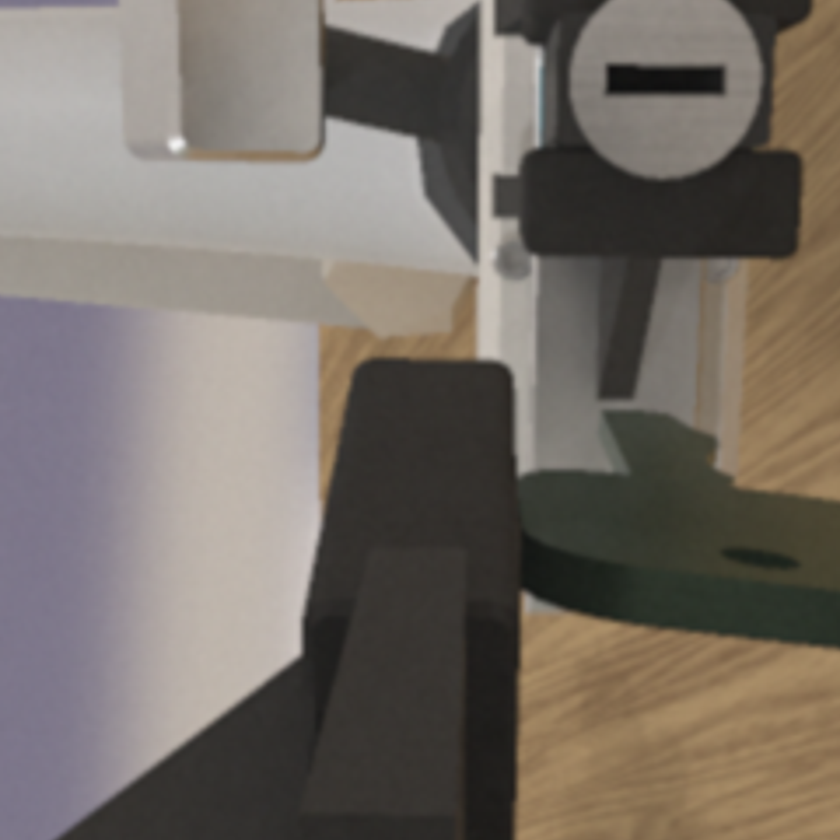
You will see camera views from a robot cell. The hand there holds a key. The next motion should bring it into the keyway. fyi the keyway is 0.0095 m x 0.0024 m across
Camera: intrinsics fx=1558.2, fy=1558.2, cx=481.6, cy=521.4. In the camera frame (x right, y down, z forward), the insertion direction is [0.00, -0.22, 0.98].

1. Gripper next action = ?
Turn the key 6° counterclockwise, as seen from its tail end. Shift the key 1 mm right and 27 mm toward the top of the picture. Then push it straight in.
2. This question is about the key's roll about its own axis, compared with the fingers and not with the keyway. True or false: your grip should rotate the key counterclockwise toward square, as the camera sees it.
True
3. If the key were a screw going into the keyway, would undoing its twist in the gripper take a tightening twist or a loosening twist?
It would take a loosening twist of 6 degrees.
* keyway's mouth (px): (665, 80)
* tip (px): (650, 422)
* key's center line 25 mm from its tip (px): (688, 481)
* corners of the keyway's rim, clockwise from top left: (605, 63), (726, 65), (725, 96), (604, 95)
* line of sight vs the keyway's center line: 7°
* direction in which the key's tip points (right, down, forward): [0.00, -0.22, 0.98]
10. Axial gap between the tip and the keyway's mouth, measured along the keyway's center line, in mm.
Hard to tell when looking along the axis: about 0 to 11 mm. A side view would help.
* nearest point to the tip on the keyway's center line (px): (665, 80)
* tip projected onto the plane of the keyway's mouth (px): (650, 422)
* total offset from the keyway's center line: 27 mm
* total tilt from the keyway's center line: 0°
